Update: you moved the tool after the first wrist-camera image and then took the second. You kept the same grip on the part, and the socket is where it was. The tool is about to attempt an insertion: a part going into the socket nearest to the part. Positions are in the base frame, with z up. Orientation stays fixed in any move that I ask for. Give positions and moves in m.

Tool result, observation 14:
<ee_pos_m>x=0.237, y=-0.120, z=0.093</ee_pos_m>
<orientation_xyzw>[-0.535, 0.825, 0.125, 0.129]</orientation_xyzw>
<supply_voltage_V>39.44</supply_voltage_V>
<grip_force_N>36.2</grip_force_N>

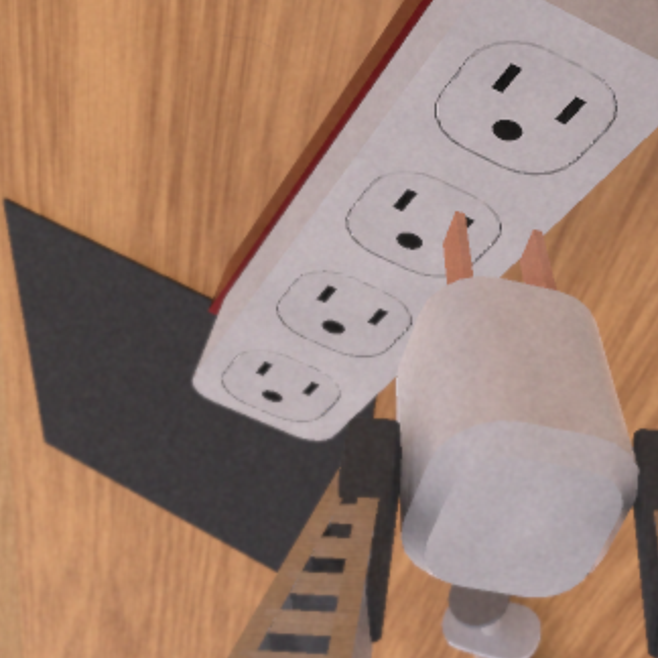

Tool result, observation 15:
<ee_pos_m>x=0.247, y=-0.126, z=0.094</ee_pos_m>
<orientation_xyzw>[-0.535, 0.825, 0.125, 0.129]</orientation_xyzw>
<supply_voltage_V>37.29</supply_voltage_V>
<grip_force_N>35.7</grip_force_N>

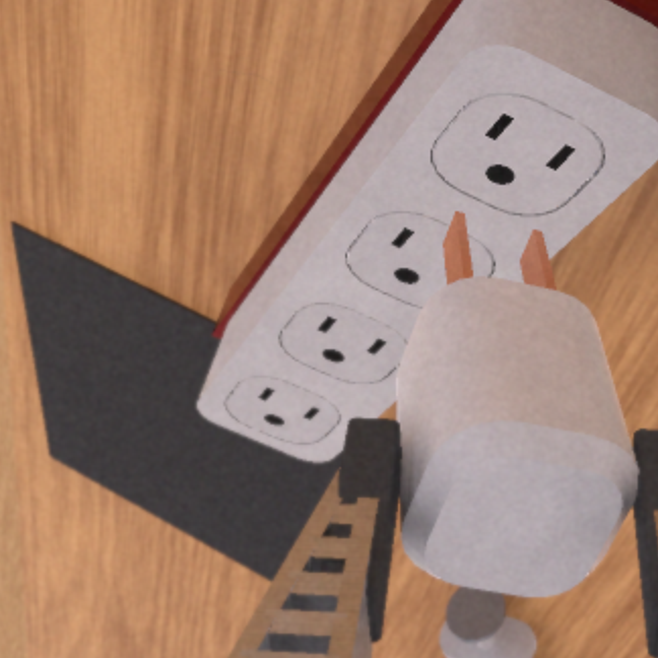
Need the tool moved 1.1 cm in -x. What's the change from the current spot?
x=-0.011, y=0.000, z=0.000

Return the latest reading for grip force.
35.7 N
